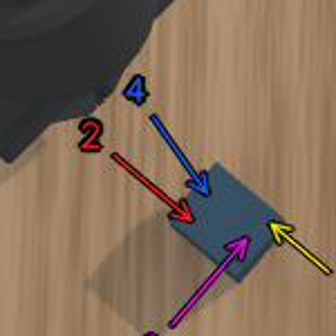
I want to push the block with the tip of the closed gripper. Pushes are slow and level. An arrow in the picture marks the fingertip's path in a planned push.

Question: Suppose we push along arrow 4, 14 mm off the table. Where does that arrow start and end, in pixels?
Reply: From [153, 117] to [206, 192]

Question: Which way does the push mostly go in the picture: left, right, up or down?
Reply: down

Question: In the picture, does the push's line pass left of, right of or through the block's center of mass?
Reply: Through it

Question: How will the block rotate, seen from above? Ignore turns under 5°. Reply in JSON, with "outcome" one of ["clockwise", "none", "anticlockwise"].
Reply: {"outcome": "none"}
